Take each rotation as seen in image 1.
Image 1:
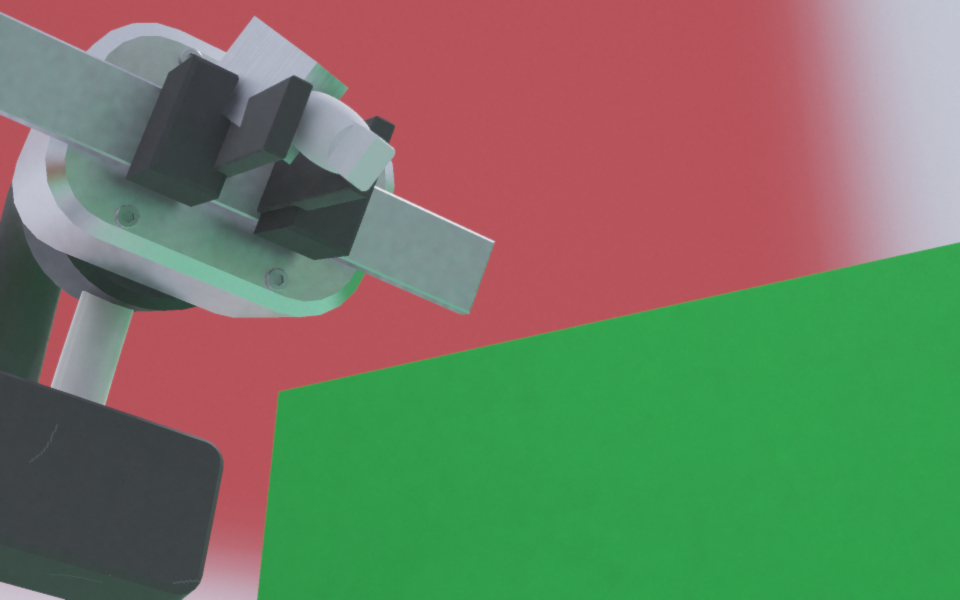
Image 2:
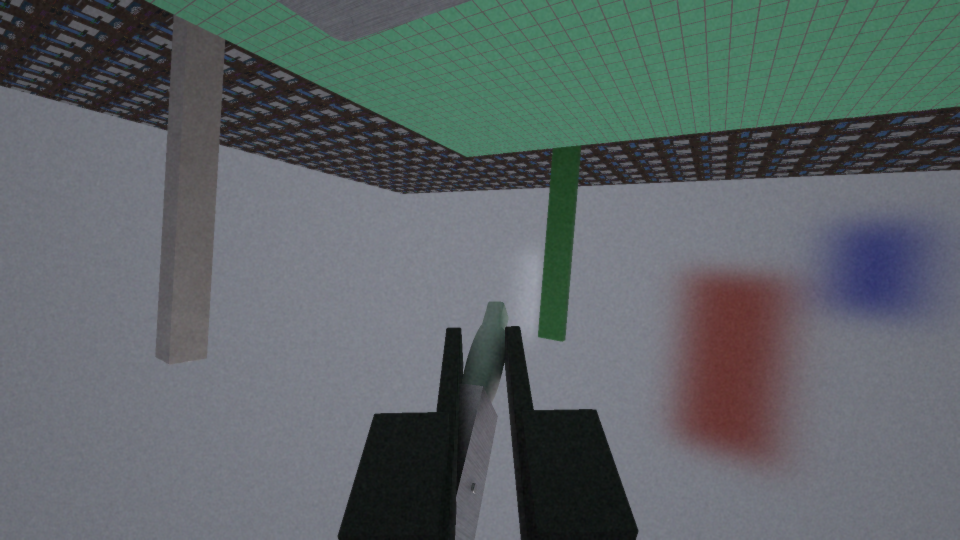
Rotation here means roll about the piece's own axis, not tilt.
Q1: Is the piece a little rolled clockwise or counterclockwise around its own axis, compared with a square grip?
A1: Clockwise
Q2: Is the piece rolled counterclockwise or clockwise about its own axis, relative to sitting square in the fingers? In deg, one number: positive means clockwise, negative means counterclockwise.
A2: 13
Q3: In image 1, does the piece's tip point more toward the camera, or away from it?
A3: Toward
